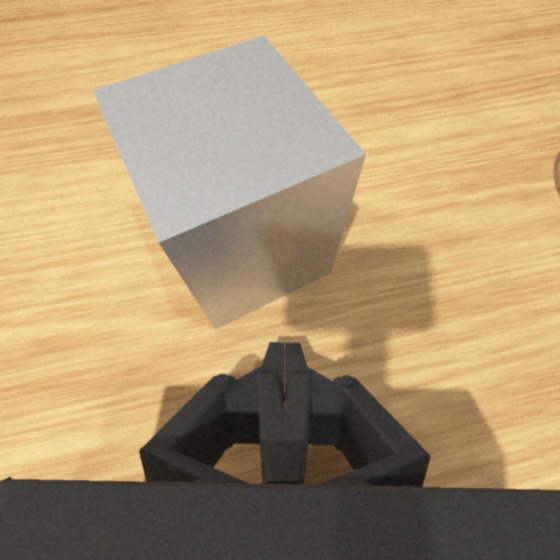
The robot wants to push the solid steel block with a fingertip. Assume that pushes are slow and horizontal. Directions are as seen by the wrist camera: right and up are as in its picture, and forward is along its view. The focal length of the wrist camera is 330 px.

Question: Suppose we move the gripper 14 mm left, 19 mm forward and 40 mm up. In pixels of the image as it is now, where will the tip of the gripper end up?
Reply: (254, 268)

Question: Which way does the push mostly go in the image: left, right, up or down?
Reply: up

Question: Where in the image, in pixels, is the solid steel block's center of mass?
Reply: (236, 200)

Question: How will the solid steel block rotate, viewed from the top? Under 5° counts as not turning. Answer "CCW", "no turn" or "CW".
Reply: no turn
